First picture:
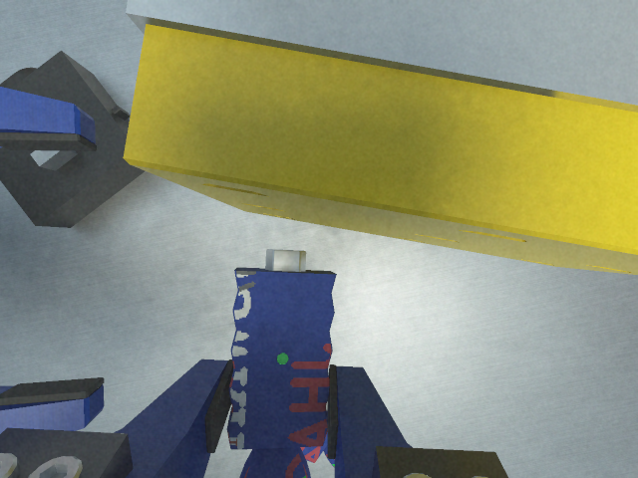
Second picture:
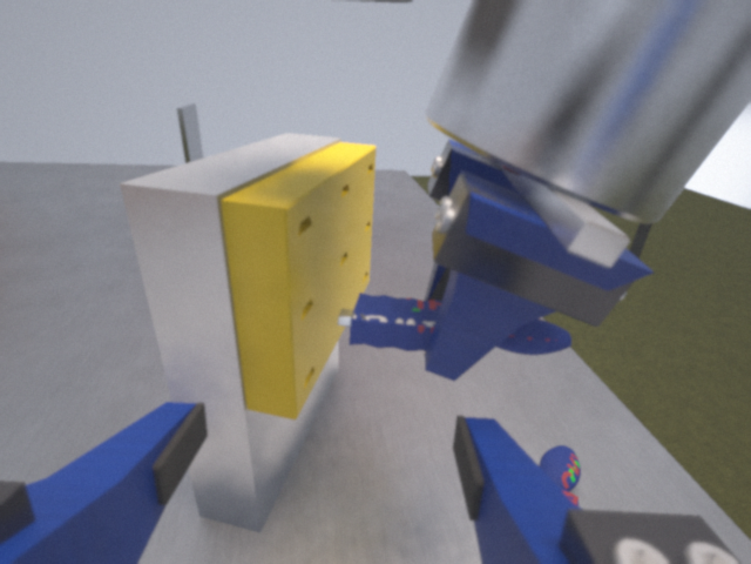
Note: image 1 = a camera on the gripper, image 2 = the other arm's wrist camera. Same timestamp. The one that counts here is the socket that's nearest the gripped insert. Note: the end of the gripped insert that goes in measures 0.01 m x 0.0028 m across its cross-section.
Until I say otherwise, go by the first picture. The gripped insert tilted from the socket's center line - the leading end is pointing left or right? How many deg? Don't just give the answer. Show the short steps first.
Leading end at (286, 250)
50 mm back along its center line: (276, 450)
If it were straight, that would be at (251, 448)
The difference has a component of 24.9 px right
At about 4.04 px/mm, that's 24.9 / 4.04 = 6.2 mm
Its rear end leans asin(6.2 / 50) = 7° that way, so its leading end points left
Answer: left, 7°
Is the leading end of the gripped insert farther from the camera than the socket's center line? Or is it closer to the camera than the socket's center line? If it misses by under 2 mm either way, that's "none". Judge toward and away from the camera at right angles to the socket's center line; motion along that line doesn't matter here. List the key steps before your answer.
The first picture: leading end at (286, 250), socket at (263, 207)
The second picture: leading end at (340, 315), socket at (307, 308)
Let g be the gap along the axis, d the offset away from the first picture's camera, and s the offset to the right in the first picture
s ≈ 7.2 mm
In the first picture it looks 9.2 mm out along the axis: 1.0 g + 0.07 d = 9.2
In the second picture it looks 0.6 mm across the axis (down is positive): 0.9 d - 0.44 s = 0.6
Solving: g = 8.9 mm, d = 4.2 mm
Answer: farther
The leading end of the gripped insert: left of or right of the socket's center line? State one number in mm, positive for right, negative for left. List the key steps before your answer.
Leading end at (286, 250), socket at (263, 207)
Gap along the axis ≈ 9.0 mm
Pushed straight in, it lands at (293, 214)
Its miss has a component of 30.6 px right
Scale that way ≈ 4.23 px/mm
Offset = 30.6 / 4.23 = 7.2 mm
Answer: +7.2
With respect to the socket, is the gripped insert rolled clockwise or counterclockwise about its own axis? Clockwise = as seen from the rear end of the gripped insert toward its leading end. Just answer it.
clockwise
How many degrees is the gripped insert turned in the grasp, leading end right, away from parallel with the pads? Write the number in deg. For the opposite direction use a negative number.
0
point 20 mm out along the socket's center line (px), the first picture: (248, 292)
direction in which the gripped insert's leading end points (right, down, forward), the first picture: [0.05, -1.00, -0.02]
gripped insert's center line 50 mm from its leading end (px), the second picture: (488, 330)
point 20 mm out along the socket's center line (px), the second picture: (367, 318)
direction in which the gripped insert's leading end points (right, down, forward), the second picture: [-0.99, -0.10, 0.06]
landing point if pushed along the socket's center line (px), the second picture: (314, 311)
